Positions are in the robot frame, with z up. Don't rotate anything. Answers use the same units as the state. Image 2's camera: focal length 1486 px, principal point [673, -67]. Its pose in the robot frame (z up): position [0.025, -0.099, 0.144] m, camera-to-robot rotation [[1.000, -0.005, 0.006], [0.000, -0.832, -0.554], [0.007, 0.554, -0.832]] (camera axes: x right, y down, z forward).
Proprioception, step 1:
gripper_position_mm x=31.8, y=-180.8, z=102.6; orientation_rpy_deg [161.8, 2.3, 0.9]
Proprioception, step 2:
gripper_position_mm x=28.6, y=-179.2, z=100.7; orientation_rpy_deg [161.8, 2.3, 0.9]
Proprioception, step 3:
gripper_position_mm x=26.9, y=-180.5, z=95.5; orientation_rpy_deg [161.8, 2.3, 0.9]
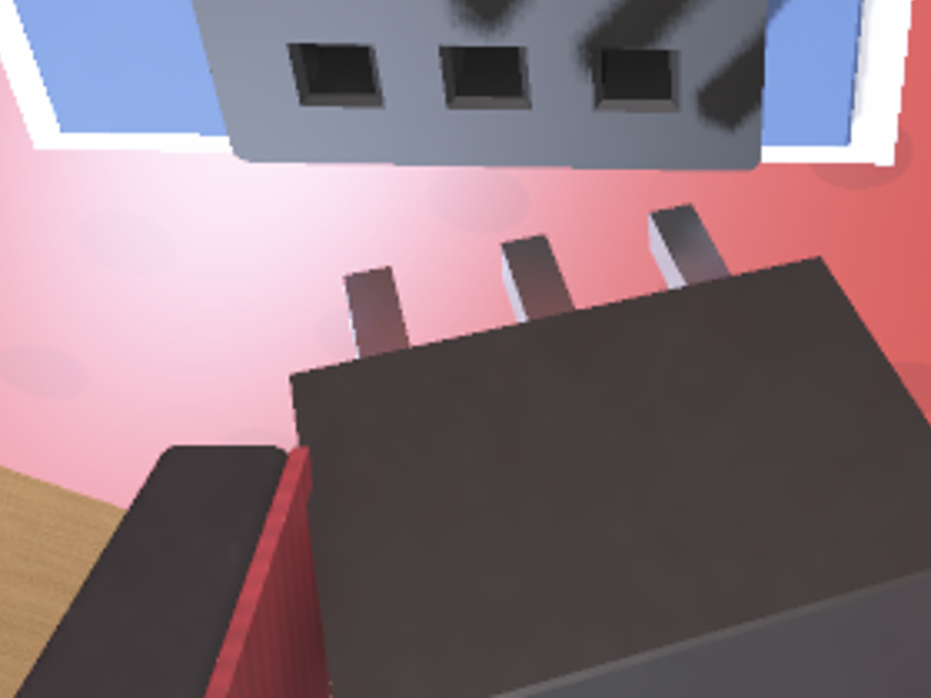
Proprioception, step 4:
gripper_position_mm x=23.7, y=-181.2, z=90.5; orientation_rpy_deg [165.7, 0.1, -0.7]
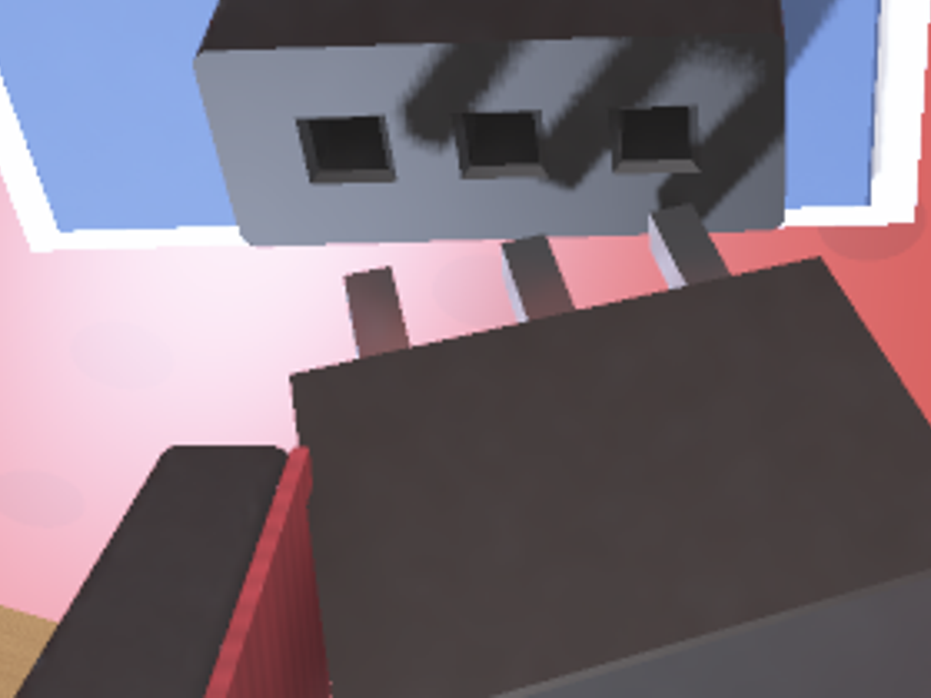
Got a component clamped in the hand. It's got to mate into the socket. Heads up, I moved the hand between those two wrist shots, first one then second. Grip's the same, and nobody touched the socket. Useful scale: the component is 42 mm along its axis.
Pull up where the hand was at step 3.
x=26.9, y=-180.5, z=95.5
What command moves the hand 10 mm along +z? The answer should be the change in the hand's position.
x=0.0, y=0.0, z=10.0
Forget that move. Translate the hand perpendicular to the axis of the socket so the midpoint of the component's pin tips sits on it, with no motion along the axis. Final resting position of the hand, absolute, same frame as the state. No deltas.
x=21.9, y=-173.7, z=90.5
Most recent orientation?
[165.7, 0.1, -0.7]
